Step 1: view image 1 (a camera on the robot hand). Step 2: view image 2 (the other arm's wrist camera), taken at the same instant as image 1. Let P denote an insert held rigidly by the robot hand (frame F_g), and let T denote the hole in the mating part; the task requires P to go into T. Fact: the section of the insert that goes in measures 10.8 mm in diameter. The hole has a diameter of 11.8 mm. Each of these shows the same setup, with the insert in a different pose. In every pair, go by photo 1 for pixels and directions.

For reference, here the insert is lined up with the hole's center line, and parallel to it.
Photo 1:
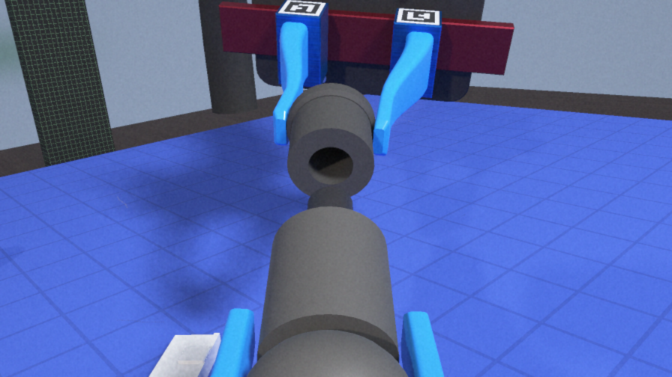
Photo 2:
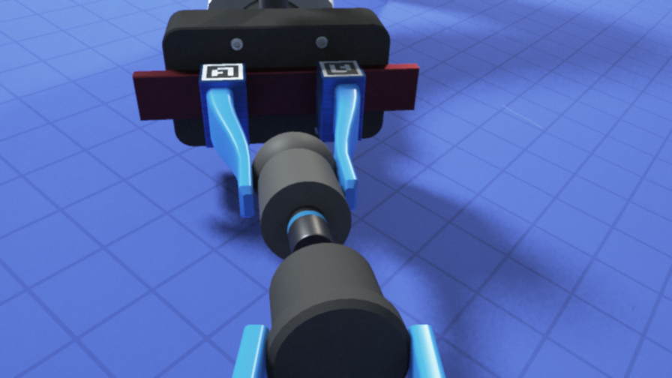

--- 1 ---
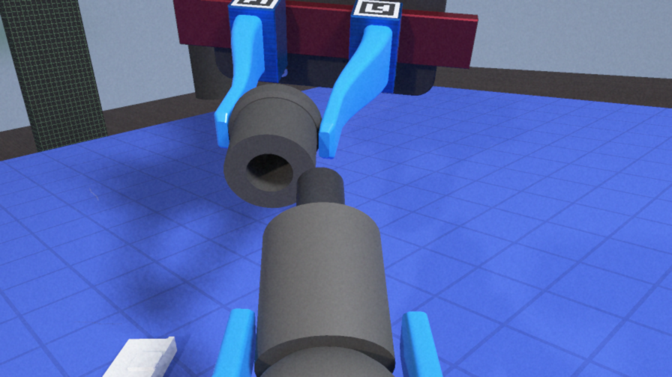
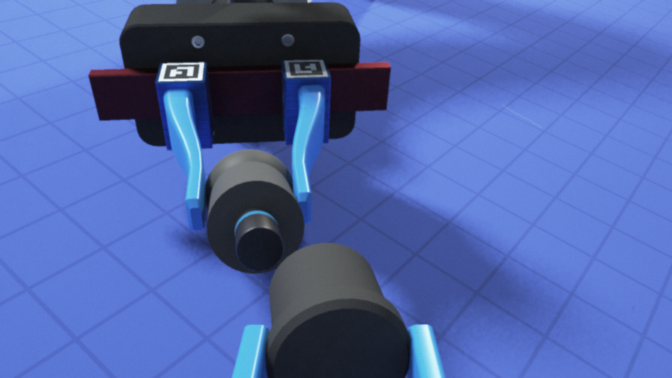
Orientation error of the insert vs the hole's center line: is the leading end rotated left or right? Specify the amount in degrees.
Left, 2.9 degrees

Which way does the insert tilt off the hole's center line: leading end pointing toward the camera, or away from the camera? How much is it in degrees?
Toward, 9.0 degrees

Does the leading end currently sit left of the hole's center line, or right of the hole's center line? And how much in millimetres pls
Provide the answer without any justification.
Right, 12 mm

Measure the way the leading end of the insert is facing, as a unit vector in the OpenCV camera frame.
[-0.04, -0.73, 0.68]

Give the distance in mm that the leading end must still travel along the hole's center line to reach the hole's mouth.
11 mm

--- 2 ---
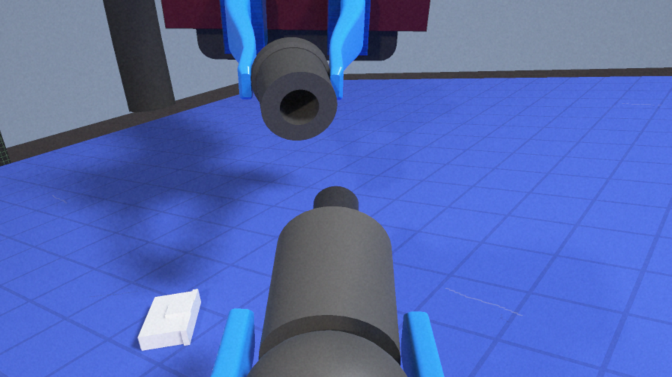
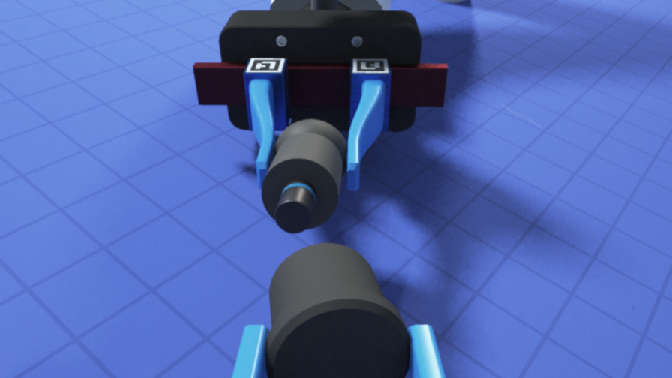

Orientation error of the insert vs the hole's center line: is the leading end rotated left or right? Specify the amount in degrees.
Right, 11.9 degrees

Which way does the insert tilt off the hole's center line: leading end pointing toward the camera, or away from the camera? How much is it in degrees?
Away, 2.8 degrees

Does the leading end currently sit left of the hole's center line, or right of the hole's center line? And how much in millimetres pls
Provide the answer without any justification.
Right, 2 mm

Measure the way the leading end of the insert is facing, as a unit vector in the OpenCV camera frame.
[0.03, -0.59, 0.81]

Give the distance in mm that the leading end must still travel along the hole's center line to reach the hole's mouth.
44 mm

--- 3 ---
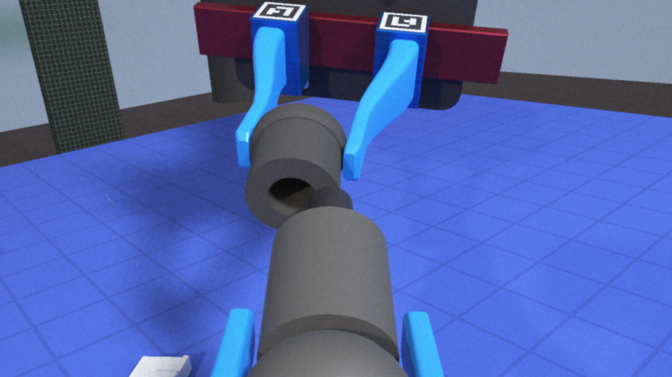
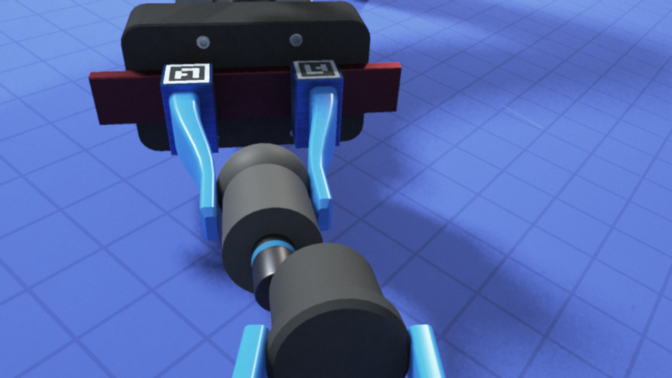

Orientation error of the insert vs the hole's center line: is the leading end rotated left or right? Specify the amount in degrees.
Left, 1.2 degrees

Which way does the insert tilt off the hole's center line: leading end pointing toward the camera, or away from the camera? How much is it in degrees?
Away, 2.0 degrees

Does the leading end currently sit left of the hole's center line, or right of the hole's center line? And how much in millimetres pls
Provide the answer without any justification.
Right, 9 mm

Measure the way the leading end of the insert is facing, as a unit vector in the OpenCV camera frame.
[0.00, -0.58, 0.81]

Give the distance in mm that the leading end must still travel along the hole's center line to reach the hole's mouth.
1 mm

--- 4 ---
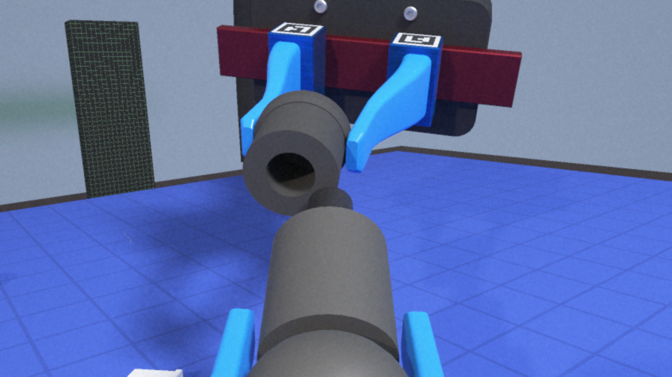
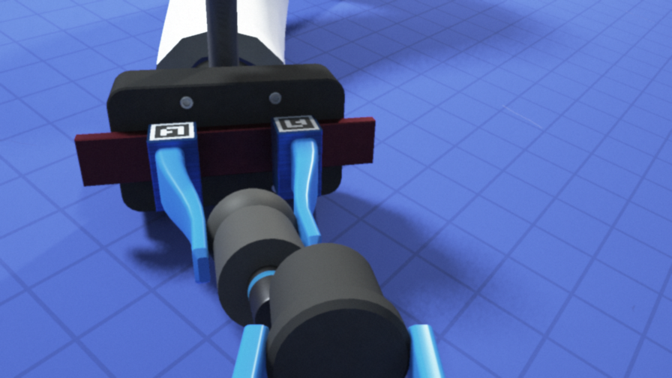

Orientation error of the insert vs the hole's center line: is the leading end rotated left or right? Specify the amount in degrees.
Left, 6.6 degrees

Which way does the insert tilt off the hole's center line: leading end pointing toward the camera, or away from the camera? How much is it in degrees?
Toward, 5.3 degrees

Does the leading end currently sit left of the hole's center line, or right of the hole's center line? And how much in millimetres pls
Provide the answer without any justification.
Right, 11 mm

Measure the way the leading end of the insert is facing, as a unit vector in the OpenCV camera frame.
[0.00, -0.58, 0.81]

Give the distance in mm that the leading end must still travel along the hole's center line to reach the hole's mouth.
1 mm
